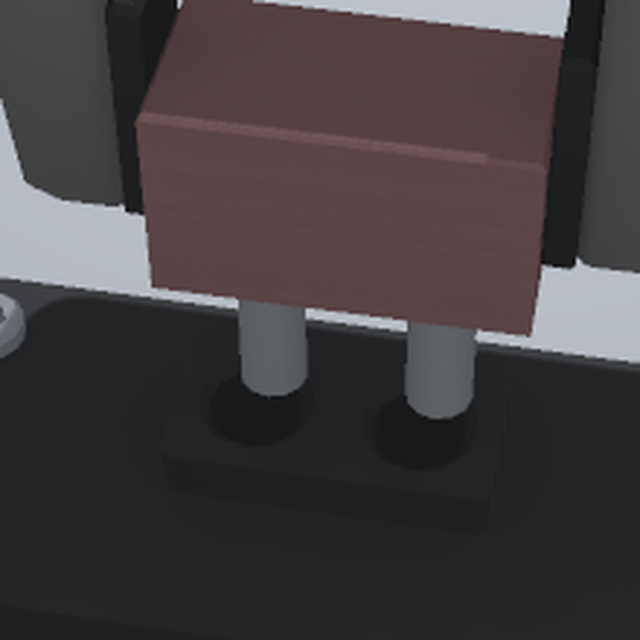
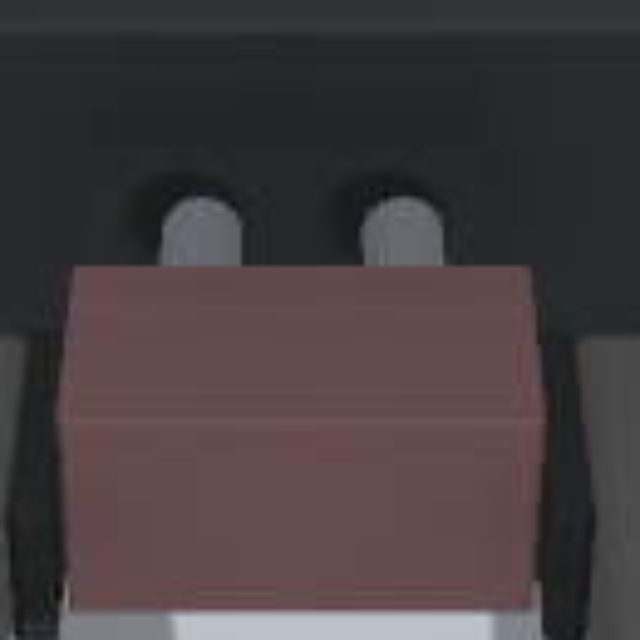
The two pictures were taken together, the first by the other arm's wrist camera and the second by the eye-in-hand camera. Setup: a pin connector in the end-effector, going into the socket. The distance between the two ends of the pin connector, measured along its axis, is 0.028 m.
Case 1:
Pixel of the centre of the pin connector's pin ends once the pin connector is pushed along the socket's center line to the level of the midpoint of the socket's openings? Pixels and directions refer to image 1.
[356, 401]
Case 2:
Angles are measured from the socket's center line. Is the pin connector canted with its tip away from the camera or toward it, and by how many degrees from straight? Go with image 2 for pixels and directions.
Tip away from the camera, 5°
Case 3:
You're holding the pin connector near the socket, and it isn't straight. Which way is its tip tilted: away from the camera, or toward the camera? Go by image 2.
away
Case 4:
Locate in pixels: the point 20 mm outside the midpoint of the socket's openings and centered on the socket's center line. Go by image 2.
[283, 444]
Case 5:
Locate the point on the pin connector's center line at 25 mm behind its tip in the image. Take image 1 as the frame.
[357, 111]
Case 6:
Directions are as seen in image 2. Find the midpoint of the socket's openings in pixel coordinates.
[284, 225]
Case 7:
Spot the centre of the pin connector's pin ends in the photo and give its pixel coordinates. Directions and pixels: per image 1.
[356, 383]
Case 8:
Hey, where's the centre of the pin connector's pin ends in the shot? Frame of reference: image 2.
[302, 231]
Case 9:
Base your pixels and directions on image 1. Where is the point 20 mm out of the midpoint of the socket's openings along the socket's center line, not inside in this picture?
[334, 224]
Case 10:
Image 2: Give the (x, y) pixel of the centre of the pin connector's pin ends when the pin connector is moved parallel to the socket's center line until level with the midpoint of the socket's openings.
[302, 209]
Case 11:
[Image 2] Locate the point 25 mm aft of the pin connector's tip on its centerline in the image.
[301, 487]
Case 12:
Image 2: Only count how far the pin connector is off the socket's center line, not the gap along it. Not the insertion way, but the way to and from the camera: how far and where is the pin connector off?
1.2 mm too close to the camera
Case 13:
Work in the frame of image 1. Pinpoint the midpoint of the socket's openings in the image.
[338, 412]
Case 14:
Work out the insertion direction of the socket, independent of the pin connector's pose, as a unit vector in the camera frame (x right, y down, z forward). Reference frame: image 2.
[-0.01, -0.68, 0.73]
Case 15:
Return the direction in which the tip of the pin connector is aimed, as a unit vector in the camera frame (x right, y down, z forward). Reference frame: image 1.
[-0.03, 0.67, 0.74]
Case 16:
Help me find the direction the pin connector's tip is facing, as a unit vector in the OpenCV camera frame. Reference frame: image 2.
[0.00, -0.62, 0.79]
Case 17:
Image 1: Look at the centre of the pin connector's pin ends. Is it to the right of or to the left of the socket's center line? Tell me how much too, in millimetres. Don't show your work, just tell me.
right, 1.3 mm
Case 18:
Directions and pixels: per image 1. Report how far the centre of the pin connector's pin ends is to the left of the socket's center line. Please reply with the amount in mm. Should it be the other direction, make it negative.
-1.3
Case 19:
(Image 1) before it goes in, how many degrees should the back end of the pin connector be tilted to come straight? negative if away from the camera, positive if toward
+5°
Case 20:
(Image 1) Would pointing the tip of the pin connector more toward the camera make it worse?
Yes
